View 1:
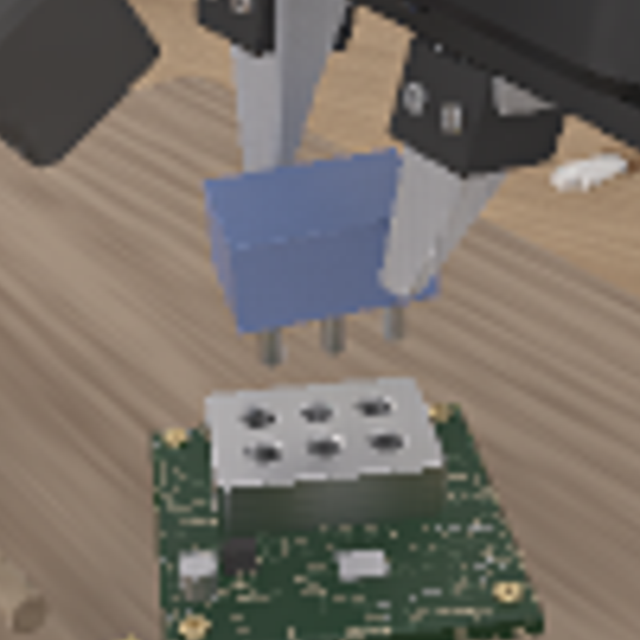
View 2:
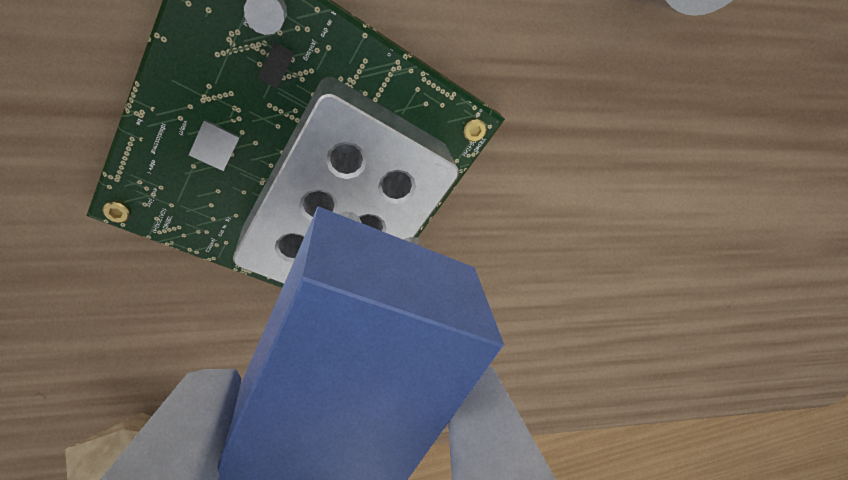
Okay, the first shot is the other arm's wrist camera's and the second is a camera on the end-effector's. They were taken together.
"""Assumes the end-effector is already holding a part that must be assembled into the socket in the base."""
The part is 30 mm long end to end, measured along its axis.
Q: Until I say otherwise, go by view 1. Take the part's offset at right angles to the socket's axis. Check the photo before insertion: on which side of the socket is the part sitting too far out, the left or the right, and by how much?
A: The right, 1.2 mm
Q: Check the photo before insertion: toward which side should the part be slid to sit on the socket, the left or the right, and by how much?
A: The left, 1.2 mm
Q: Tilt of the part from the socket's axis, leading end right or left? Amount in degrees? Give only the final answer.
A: right, 2.3°
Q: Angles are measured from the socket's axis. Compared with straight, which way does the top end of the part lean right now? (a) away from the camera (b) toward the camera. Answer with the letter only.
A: b
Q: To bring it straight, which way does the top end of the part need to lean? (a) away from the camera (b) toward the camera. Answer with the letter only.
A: a
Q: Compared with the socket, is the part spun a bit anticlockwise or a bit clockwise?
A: anticlockwise
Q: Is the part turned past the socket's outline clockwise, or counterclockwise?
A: counterclockwise
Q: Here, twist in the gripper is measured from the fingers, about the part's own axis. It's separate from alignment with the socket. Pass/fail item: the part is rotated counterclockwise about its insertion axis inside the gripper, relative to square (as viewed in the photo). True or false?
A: False
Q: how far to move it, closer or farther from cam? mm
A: closer, 2.4 mm
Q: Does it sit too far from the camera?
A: Yes.
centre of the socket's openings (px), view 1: [321, 427]
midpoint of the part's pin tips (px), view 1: [325, 329]
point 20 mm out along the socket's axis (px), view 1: [319, 341]
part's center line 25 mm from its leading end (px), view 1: [318, 217]
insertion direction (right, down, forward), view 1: [-0.01, 0.84, 0.54]
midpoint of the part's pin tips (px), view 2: [352, 290]
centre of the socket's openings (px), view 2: [344, 218]
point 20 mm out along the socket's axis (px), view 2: [345, 275]
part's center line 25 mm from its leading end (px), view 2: [347, 395]
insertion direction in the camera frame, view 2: [-0.15, -0.55, 0.82]
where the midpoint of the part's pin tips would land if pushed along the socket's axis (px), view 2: [349, 227]
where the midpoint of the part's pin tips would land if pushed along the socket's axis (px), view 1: [327, 421]
